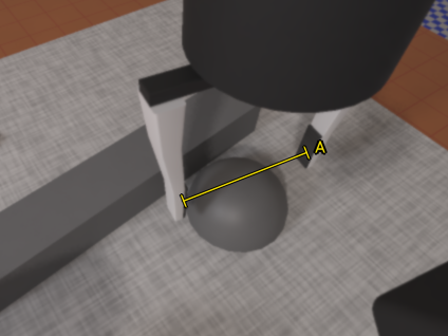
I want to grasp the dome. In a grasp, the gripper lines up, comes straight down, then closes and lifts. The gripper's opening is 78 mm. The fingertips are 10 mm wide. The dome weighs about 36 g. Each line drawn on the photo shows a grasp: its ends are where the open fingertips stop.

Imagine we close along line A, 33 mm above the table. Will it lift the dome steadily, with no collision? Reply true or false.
false
